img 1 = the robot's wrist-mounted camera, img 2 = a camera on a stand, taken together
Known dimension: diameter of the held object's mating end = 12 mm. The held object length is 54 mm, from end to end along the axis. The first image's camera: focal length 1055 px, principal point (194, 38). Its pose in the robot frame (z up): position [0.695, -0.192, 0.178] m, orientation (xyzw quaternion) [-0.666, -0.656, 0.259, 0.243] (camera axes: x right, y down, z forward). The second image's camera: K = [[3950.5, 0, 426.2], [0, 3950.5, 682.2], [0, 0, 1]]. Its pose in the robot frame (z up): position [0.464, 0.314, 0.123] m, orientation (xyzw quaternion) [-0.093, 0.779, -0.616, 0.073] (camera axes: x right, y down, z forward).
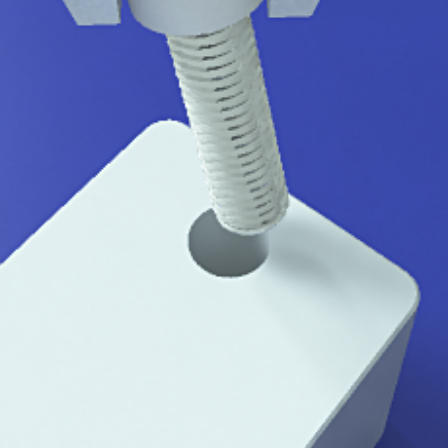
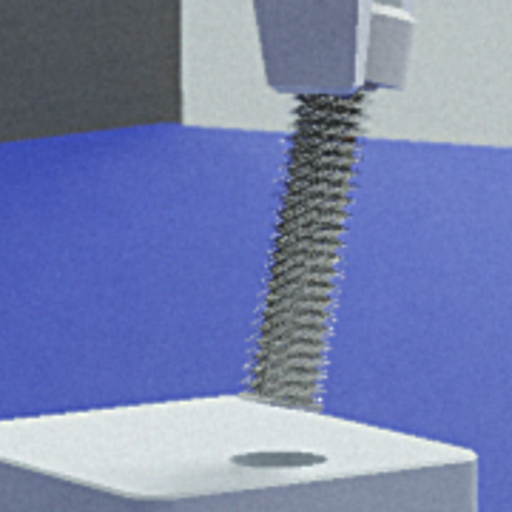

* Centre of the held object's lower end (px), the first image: (251, 206)
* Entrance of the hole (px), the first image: (229, 240)
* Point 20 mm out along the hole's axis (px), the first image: (229, 169)
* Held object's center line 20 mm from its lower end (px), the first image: (230, 116)
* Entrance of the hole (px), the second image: (278, 459)
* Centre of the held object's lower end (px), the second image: (279, 406)
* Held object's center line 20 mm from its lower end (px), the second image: (305, 257)
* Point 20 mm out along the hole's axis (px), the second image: (276, 311)
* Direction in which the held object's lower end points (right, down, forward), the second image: [-0.17, 0.98, 0.10]
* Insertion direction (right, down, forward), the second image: [0.00, 0.97, 0.23]
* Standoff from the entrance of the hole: 7.9 mm
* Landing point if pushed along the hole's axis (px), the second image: (280, 464)
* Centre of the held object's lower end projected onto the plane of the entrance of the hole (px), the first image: (251, 233)
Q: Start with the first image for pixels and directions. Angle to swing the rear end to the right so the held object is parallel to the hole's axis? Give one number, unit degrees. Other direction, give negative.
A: 10
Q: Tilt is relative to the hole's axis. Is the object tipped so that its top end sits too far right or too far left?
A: left
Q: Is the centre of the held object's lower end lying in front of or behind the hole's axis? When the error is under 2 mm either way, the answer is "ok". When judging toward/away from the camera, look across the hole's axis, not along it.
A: ok
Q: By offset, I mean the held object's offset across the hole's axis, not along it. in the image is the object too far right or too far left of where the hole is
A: too far right
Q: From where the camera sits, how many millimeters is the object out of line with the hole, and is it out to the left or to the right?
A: 3.5 mm, to the right
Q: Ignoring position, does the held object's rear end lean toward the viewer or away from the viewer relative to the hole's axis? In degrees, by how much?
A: 8 deg away
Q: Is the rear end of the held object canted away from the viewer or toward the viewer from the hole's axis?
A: Away
